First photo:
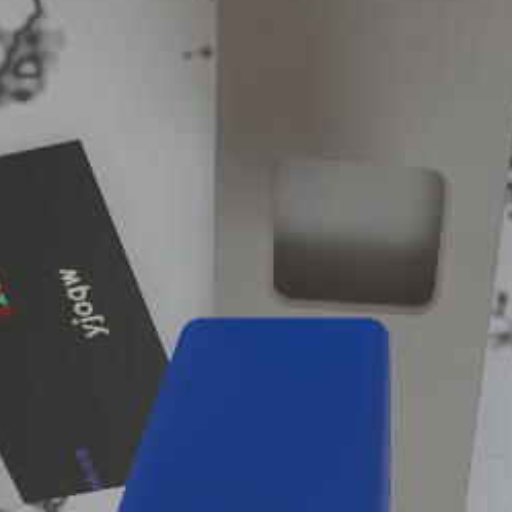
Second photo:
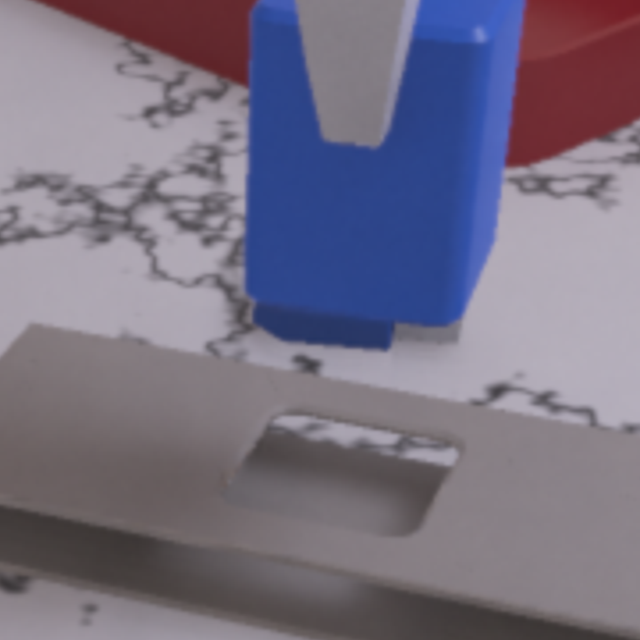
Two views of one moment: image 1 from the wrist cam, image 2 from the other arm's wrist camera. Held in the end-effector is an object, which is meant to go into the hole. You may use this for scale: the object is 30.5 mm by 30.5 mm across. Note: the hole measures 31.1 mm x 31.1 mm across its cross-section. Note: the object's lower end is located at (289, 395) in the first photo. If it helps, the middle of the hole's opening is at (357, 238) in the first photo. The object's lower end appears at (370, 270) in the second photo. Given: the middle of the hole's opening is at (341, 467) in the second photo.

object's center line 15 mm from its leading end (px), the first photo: (275, 476)
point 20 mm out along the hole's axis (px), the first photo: (350, 307)
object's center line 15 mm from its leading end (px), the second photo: (379, 162)
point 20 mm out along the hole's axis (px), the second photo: (350, 345)
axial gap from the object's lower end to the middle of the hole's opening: 35.7 mm
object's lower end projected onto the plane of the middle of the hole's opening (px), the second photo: (353, 498)
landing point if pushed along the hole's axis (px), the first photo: (313, 255)
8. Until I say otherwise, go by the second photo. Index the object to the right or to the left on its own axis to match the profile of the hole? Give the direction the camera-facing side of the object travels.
left
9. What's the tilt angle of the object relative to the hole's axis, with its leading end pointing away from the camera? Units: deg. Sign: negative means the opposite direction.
0.0
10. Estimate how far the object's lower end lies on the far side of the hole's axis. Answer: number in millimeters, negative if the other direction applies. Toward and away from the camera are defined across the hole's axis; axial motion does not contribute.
-8.8
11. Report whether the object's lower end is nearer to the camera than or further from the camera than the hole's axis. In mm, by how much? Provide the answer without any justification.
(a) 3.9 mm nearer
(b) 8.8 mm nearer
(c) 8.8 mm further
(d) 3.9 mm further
b
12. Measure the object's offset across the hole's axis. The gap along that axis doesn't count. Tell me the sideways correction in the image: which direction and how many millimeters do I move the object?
Left, 2.1 mm
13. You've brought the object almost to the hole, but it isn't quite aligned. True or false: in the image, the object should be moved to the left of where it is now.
True
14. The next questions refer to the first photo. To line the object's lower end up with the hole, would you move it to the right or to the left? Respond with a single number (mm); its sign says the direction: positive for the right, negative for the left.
+7.6
